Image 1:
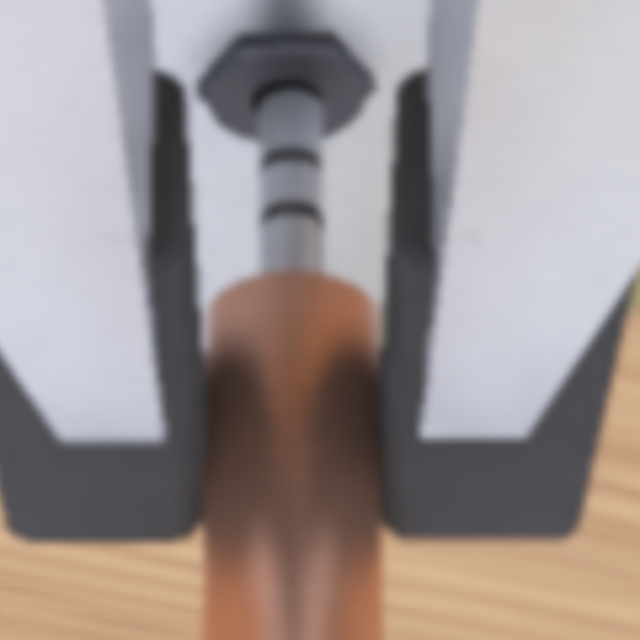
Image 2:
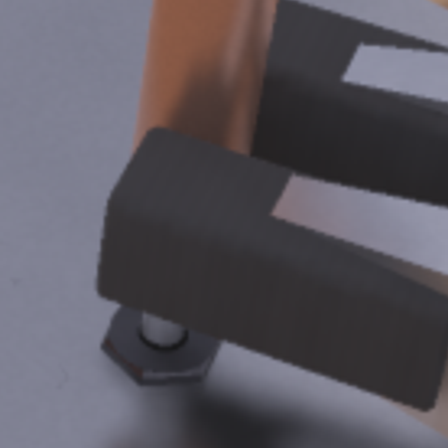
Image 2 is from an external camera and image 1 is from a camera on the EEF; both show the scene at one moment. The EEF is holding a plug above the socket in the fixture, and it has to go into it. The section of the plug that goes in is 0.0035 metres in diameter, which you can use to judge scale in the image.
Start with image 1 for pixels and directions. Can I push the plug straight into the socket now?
Yes. It's lined up and straight, so push it straight in.
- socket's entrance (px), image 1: (286, 99)
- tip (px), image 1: (291, 102)
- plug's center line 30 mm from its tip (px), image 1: (292, 589)
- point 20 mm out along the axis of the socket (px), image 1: (297, 417)
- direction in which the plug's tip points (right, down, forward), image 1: [0.00, -0.88, 0.47]
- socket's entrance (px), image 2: (163, 333)
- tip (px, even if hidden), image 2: (161, 334)
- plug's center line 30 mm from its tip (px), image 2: (205, 54)
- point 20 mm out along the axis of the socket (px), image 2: (181, 154)
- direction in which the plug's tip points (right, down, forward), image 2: [-0.01, 0.77, 0.63]
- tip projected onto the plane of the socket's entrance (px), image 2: (161, 335)
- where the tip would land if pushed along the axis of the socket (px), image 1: (291, 99)

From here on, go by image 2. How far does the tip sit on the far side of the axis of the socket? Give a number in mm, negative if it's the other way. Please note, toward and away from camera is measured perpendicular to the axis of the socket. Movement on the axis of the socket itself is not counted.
-0.3
